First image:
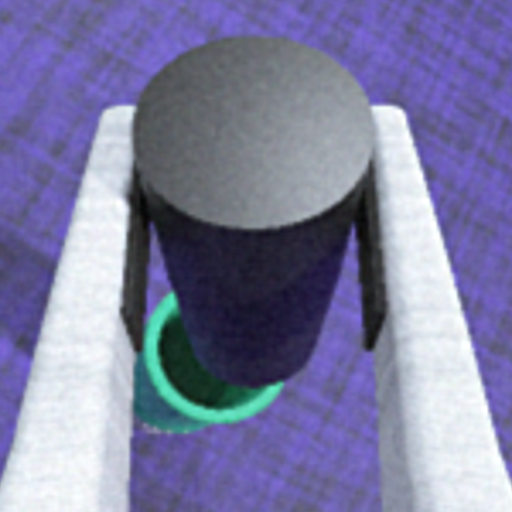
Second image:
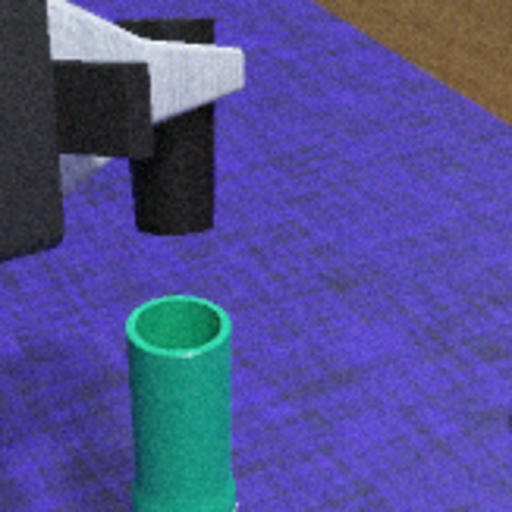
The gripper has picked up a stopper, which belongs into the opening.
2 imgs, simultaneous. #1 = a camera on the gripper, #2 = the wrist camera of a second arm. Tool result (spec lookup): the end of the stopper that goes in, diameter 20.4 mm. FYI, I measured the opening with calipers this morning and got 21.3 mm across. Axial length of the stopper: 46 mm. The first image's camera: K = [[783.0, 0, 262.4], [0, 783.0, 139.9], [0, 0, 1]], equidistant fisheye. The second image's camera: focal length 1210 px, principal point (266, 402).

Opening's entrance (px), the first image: (219, 349)
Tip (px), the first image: (253, 327)
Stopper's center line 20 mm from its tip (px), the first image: (253, 259)
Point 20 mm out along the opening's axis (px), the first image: (243, 334)
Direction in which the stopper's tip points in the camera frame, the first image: [-0.01, 0.60, 0.80]
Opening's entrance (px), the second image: (178, 324)
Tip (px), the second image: (175, 227)
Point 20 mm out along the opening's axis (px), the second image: (176, 254)
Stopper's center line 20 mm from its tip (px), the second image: (171, 139)
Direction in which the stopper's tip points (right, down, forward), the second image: [0.02, 0.94, 0.33]
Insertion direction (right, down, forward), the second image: [-0.02, 0.78, 0.63]
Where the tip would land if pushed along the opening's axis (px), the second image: (178, 324)
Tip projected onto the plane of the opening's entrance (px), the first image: (219, 349)
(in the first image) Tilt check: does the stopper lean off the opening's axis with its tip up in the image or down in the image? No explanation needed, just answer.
Down
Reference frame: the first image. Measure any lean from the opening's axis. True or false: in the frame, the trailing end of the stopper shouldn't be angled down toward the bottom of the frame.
False
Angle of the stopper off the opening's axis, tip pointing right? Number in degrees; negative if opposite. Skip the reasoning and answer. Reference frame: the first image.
12
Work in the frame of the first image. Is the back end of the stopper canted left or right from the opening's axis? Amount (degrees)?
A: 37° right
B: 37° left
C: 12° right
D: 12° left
D
